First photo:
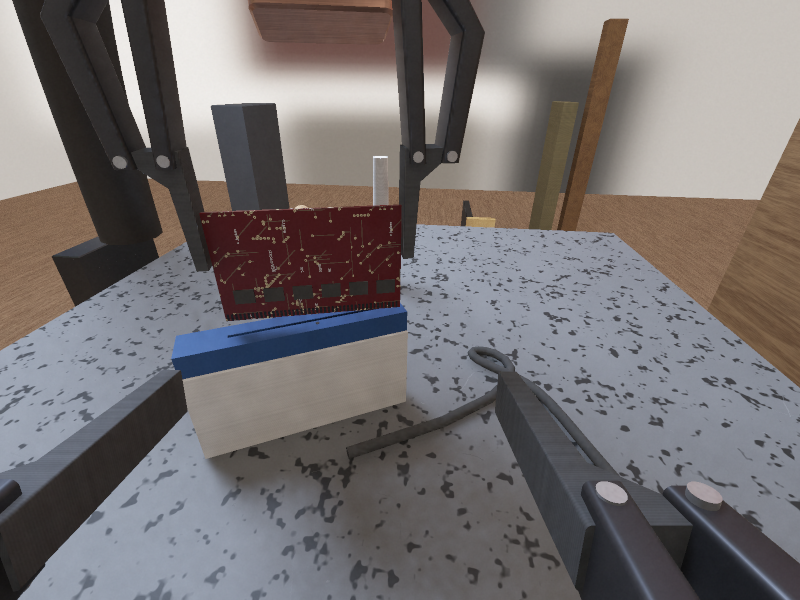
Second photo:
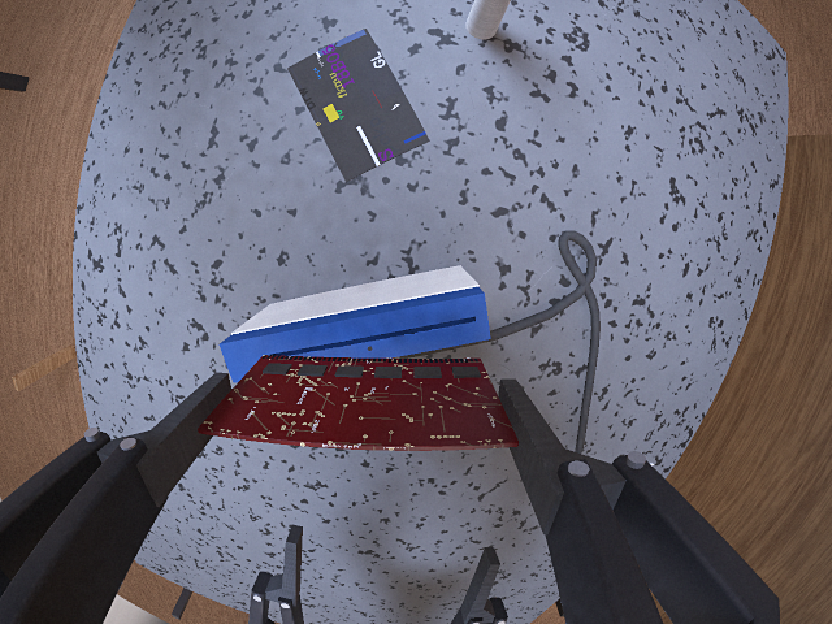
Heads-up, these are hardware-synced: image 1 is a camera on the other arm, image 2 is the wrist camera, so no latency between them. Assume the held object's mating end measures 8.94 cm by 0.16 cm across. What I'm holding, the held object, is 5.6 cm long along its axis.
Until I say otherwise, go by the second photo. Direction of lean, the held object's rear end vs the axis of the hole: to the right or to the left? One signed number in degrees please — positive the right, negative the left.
0
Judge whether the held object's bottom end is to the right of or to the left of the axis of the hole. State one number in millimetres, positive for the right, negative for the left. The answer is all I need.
2.4
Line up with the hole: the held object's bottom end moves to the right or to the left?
Left
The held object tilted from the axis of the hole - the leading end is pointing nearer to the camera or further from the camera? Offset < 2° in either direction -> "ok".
ok
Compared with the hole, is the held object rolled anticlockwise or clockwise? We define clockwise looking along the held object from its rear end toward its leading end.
Clockwise
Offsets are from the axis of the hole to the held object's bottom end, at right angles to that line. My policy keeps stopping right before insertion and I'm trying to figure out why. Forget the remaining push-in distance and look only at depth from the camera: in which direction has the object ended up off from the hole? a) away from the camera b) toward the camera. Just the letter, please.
a
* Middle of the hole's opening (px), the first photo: (316, 319)
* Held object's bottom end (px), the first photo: (316, 313)
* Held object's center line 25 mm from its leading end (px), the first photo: (311, 270)
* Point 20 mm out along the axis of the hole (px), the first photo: (312, 287)
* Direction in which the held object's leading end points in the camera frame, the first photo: [-0.01, 0.88, 0.48]
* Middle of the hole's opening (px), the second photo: (367, 339)
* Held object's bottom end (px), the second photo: (368, 359)
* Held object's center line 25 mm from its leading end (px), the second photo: (360, 390)
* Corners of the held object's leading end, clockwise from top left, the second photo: (268, 355), (474, 358), (474, 361), (268, 358)
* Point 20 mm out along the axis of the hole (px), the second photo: (361, 359)
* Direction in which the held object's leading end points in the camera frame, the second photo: [-0.01, -0.28, 0.96]
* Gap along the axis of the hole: 7.4 mm
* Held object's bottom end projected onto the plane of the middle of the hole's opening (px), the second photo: (370, 352)
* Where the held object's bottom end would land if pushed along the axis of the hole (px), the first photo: (317, 325)
